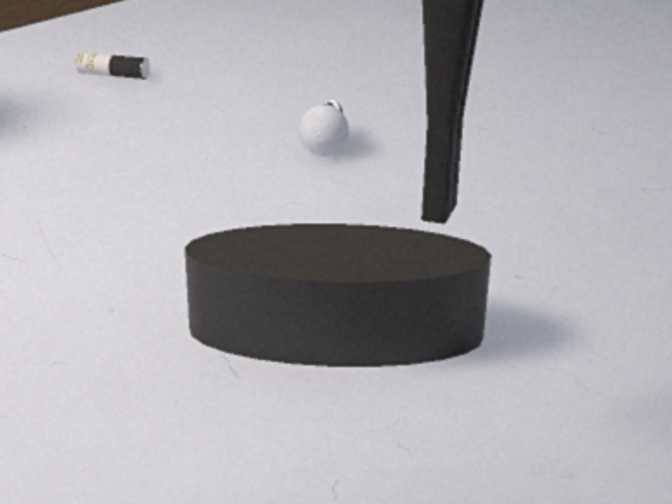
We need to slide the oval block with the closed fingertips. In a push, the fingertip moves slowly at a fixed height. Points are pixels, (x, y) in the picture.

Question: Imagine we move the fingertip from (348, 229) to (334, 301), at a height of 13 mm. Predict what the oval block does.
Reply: It slides along with almost no turn.

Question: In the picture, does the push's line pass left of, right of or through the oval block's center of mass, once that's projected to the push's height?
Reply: Through it

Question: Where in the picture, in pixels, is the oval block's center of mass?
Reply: (335, 292)

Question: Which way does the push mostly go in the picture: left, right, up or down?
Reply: down
